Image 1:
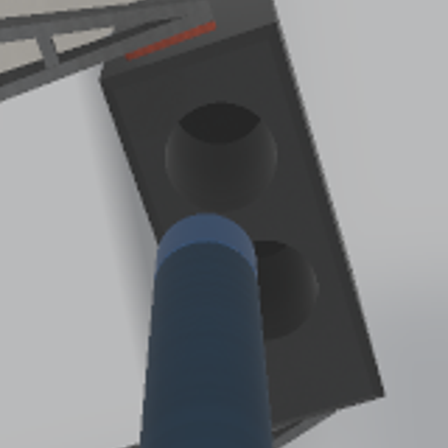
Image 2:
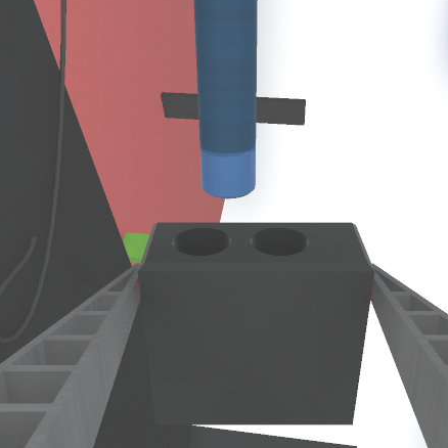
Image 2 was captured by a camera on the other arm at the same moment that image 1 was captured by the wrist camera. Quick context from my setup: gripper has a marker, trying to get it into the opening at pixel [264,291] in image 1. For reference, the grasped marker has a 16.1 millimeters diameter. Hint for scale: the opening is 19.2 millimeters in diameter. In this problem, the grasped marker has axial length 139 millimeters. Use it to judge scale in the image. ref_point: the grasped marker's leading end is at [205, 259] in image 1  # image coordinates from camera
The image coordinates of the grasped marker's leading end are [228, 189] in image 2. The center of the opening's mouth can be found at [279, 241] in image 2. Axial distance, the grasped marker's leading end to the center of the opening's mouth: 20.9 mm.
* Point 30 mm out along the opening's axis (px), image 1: [271, 360]
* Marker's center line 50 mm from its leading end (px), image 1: [206, 394]
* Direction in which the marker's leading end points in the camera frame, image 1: [0.00, -0.47, 0.88]
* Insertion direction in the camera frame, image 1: [0.00, -0.47, 0.88]
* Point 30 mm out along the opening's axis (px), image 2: [282, 153]
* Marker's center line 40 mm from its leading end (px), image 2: [226, 48]
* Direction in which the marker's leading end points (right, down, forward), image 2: [0.00, 0.87, 0.49]
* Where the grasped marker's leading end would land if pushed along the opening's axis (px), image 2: [229, 249]
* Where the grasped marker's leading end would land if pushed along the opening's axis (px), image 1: [205, 217]

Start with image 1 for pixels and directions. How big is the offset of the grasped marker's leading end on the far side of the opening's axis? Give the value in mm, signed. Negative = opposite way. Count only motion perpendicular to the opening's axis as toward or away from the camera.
-14.4
